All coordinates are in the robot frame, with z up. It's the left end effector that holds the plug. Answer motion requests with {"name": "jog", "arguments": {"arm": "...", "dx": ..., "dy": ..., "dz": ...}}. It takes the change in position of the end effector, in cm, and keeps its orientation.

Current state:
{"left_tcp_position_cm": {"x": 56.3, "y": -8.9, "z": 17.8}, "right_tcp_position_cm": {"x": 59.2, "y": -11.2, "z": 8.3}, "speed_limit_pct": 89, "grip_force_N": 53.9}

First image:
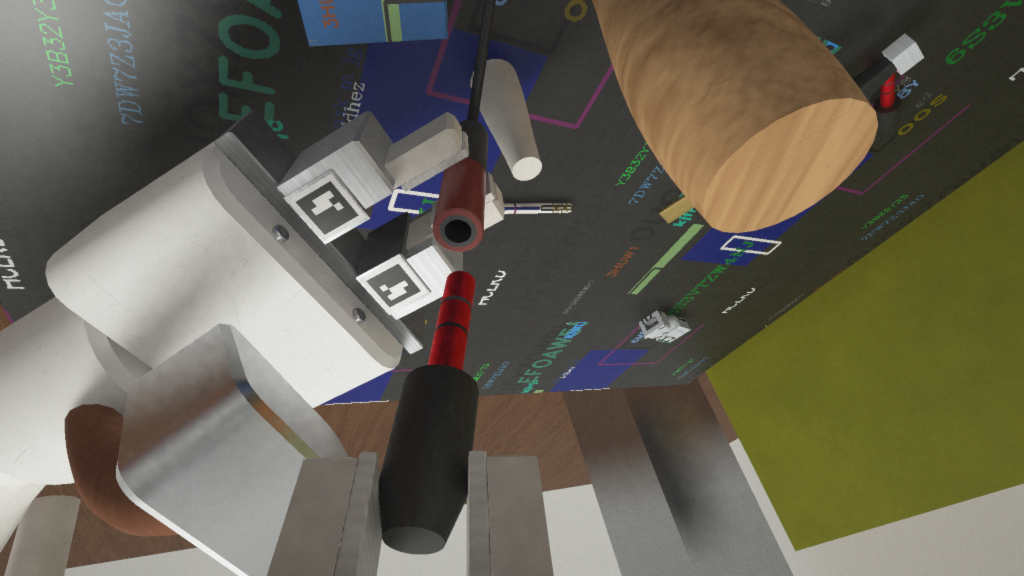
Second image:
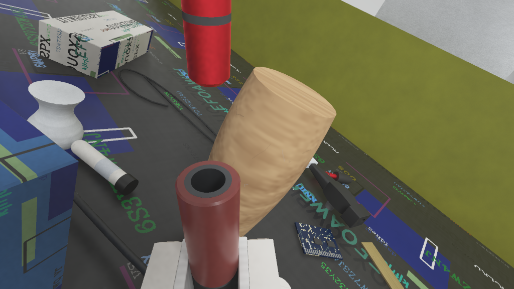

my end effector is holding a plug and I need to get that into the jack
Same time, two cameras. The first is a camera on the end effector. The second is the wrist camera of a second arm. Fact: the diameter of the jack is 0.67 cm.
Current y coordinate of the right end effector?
-11.2
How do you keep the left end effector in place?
{"name": "jog", "arguments": {"arm": "left", "dx": 0.0, "dy": 0.0, "dz": 0.0}}
